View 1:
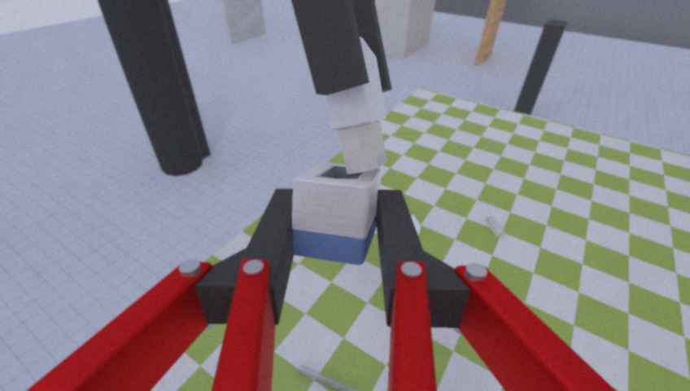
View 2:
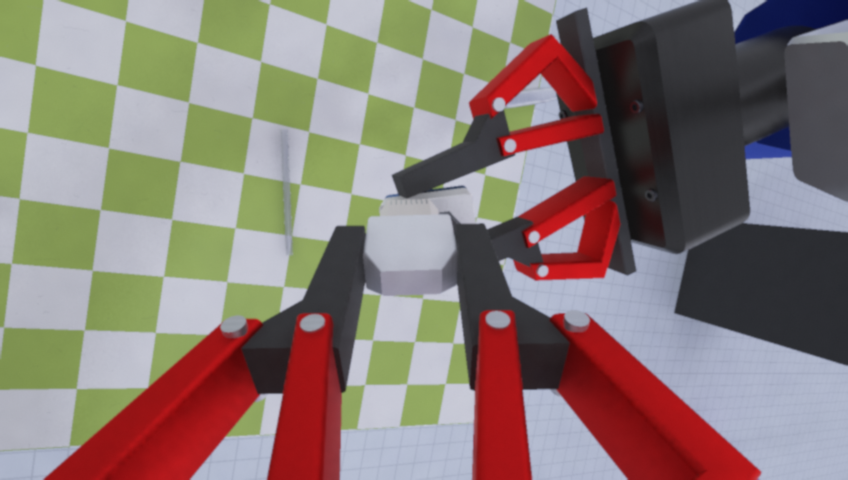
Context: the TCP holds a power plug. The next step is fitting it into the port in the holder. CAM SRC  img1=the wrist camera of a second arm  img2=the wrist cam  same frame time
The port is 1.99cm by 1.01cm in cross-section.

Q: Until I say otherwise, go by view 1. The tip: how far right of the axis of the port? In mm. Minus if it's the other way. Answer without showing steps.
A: 8.8

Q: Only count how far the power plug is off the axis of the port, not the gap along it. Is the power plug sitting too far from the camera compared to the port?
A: Yes

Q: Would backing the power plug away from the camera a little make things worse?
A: Yes

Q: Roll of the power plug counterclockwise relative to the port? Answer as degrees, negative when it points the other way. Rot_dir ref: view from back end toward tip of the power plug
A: -6

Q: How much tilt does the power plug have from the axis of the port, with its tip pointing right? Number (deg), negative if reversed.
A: 15

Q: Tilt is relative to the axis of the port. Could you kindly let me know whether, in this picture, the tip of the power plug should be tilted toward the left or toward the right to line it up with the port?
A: The tip should be tilted toward the left.
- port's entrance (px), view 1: (342, 172)
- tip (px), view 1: (369, 166)
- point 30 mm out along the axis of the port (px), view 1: (348, 75)
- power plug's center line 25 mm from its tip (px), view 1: (355, 90)
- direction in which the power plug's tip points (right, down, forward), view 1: [0.20, 0.96, 0.21]
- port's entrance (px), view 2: (429, 231)
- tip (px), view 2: (409, 212)
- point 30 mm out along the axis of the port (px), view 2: (431, 256)
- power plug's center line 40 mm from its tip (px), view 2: (411, 280)
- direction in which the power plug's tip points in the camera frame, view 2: [-0.05, -0.50, 0.87]
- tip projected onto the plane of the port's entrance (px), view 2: (409, 211)
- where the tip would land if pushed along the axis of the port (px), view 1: (368, 171)

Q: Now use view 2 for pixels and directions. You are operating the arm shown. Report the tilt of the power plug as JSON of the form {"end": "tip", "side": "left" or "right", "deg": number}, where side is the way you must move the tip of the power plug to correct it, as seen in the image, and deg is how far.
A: {"end": "tip", "side": "right", "deg": 2}

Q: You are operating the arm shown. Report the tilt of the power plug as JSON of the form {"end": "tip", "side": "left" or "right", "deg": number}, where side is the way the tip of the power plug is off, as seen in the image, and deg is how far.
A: {"end": "tip", "side": "left", "deg": 2}
